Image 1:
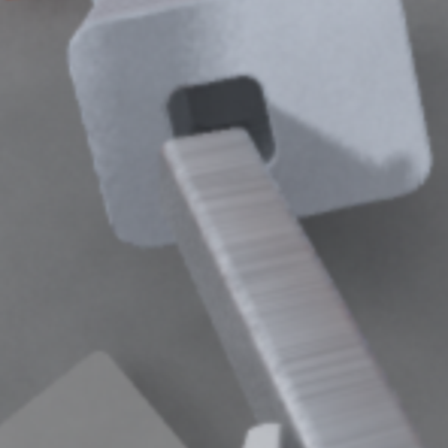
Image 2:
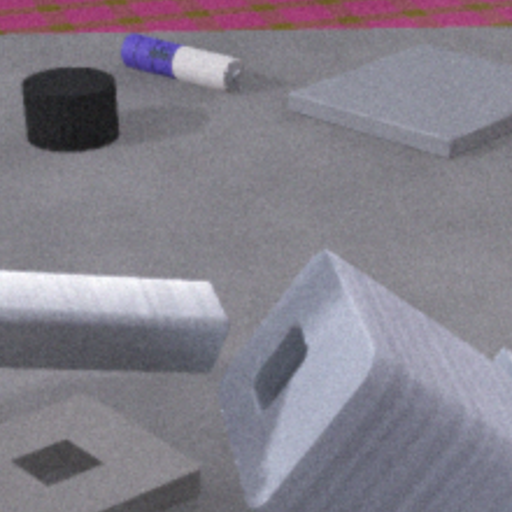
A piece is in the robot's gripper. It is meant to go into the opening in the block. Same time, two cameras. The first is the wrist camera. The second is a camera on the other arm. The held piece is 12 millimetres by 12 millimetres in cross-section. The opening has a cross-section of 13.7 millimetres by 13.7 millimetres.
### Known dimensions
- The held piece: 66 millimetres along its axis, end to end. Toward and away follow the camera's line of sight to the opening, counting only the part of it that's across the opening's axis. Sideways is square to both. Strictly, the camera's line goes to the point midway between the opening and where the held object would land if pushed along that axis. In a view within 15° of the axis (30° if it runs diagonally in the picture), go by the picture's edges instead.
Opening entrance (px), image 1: x=221, y=129
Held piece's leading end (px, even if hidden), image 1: x=202, y=167
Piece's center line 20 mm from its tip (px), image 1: x=251, y=263
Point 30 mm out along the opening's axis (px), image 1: x=212, y=199
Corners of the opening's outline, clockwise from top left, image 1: x=162, y=92, x=258, y=73, x=279, y=164, x=184, y=184
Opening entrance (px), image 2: x=277, y=367
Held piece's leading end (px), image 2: x=211, y=328
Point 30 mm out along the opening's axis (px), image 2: x=133, y=277
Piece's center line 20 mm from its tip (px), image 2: x=102, y=323
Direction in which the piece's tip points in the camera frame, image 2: [0.88, -0.06, 0.47]
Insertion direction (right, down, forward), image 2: [0.78, 0.40, 0.47]
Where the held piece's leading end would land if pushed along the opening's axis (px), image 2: x=272, y=365
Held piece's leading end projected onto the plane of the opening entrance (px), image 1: x=206, y=139

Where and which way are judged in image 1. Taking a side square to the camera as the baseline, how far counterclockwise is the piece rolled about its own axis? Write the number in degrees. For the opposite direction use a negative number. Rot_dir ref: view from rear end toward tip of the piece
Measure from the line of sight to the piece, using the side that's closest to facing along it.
-22

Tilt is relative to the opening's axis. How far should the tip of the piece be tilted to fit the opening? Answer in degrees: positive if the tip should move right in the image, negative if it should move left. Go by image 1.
+22°

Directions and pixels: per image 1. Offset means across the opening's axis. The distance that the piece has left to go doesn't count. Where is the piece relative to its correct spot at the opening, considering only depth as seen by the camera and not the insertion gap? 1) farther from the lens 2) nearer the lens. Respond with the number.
1

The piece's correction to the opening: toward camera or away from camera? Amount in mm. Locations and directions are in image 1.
Toward camera, 1.7 mm.

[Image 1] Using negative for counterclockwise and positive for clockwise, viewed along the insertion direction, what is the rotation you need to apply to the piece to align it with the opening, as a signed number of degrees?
-11°

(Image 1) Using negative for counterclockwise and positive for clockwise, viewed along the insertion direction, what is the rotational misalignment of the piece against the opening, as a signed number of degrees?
+11°

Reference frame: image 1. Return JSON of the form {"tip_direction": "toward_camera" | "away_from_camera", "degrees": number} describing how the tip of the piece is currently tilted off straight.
{"tip_direction": "toward_camera", "degrees": 17}

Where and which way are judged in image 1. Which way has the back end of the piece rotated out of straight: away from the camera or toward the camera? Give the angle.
Away from the camera, 17°

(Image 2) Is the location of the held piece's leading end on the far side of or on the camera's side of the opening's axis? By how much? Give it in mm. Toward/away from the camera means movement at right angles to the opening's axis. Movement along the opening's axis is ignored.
2.5 mm to the far side

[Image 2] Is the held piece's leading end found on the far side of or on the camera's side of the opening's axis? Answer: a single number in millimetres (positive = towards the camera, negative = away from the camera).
-2.5
